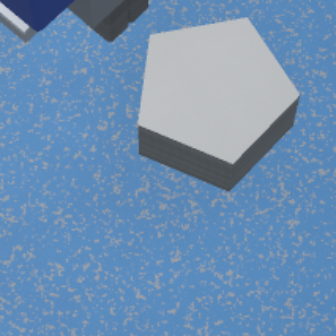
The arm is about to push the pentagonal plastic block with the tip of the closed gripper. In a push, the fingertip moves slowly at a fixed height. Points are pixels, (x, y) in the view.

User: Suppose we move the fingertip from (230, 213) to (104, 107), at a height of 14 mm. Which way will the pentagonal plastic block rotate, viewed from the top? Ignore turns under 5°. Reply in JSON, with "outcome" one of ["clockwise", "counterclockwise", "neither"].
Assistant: {"outcome": "clockwise"}
